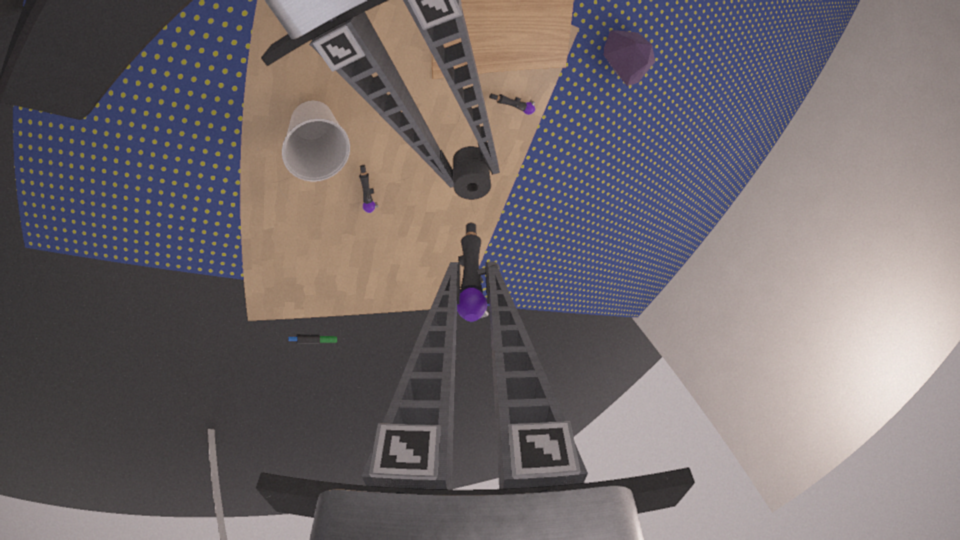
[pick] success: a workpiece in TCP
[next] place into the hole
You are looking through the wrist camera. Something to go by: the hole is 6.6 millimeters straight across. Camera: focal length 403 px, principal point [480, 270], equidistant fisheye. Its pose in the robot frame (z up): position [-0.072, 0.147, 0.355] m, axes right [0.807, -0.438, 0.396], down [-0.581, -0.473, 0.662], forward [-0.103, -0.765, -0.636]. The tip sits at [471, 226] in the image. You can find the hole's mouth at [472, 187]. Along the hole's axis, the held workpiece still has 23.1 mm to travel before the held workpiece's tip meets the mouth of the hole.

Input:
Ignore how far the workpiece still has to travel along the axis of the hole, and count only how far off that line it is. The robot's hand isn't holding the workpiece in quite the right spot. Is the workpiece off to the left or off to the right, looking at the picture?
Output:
It's off to the left.
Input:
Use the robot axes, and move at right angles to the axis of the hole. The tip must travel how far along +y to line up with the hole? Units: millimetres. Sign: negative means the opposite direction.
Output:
3.9
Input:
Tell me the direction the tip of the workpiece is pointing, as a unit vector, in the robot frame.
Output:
[0.37, -0.10, -0.92]
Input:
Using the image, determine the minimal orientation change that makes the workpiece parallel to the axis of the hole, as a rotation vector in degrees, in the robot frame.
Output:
[6, 0, 2]
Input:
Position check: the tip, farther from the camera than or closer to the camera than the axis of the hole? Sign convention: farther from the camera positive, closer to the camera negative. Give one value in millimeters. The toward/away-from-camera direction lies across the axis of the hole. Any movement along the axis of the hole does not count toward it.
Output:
5.3
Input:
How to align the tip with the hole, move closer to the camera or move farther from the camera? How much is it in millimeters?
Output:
closer, 5.3 mm
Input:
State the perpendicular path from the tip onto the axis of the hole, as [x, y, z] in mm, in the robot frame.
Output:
[3.9, 3.9, 1.6]
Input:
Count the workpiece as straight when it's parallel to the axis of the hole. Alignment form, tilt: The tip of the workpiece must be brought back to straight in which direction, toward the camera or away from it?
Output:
The tip must be brought back 5° toward the camera.
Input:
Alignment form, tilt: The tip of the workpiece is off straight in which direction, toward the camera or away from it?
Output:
The tip is off straight by 5° away from the camera.
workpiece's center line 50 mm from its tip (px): [471, 306]
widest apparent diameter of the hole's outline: 12 px
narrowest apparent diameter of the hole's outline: 8 px
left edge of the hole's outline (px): [466, 187]
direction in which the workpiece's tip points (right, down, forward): [-0.02, -0.78, 0.63]
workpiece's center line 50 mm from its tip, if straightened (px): [477, 311]
